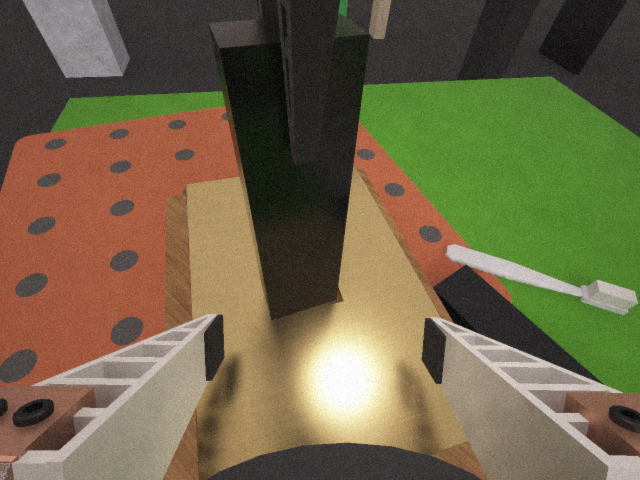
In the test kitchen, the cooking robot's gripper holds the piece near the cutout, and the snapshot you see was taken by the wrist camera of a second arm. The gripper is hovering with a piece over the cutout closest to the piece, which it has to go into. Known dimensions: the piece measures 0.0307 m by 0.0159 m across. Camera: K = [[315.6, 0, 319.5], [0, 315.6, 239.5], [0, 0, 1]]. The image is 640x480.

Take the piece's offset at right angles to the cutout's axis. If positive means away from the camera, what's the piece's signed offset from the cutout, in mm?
-2.2 mm
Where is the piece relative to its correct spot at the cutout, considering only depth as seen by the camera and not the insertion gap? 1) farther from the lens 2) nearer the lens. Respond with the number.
2
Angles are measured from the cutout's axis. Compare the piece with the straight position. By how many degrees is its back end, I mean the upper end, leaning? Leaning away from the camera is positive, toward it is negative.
+2°
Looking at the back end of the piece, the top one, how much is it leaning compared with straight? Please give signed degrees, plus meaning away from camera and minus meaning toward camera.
+2°
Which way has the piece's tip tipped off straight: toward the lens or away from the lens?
Toward the lens, by 2°.
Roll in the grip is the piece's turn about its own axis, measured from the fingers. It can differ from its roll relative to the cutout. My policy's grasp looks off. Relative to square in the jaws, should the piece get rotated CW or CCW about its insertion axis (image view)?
CW
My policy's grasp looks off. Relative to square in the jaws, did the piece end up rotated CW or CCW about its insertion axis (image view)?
CCW
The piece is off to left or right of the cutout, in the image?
Left
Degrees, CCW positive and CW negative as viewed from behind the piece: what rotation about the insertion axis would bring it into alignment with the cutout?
-4°
